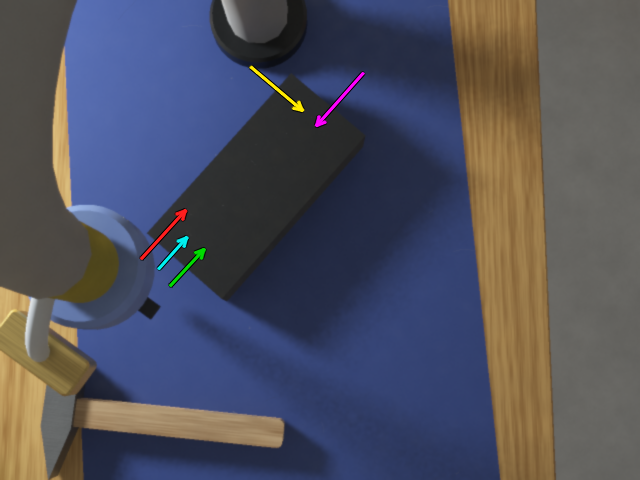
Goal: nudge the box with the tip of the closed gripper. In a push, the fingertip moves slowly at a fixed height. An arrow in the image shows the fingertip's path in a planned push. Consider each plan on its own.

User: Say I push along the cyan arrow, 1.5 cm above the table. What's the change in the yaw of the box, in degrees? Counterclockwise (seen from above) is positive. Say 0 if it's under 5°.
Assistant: 0

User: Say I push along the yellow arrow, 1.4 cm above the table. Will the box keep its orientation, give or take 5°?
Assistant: No

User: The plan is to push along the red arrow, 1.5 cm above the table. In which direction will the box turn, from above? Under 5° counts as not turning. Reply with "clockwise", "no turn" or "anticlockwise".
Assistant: clockwise
